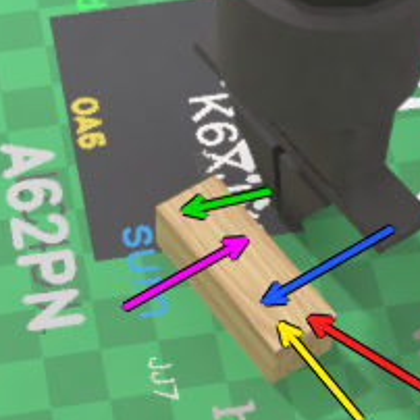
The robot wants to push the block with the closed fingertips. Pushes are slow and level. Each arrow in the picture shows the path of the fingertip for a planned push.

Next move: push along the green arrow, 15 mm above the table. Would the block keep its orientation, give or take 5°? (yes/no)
no
